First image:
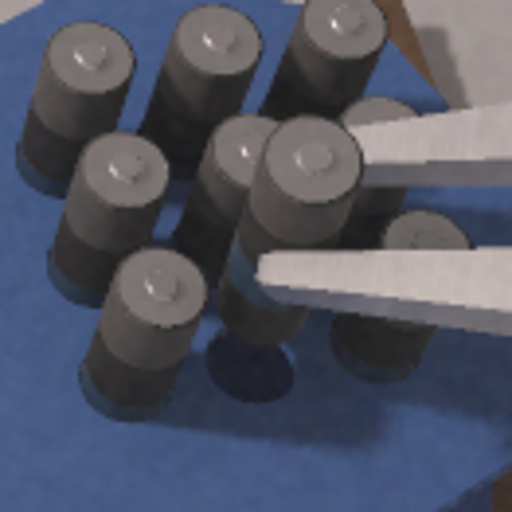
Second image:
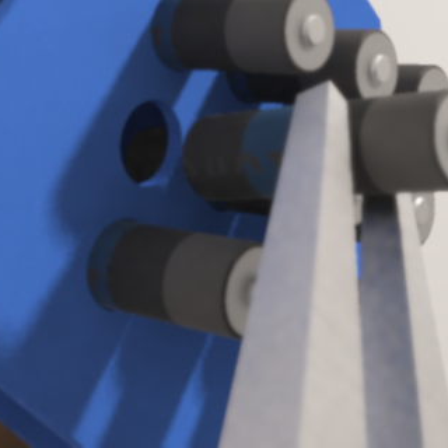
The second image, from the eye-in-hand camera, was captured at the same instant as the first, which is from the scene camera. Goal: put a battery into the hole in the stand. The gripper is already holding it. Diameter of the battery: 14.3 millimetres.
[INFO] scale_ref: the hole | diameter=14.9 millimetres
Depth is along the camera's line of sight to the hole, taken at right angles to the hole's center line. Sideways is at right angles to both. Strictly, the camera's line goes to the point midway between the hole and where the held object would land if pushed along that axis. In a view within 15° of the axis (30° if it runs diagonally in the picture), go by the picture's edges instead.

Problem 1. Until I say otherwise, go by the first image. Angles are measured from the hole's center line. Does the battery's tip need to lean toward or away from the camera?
It needs to lean toward the camera.

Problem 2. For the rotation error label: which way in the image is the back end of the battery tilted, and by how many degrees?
Left, 2°

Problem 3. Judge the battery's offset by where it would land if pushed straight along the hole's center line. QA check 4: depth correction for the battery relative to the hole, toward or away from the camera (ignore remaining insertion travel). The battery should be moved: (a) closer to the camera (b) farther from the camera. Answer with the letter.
a

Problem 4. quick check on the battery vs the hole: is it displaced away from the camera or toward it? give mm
away from the camera, 4.0 mm

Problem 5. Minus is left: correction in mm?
2.2 mm
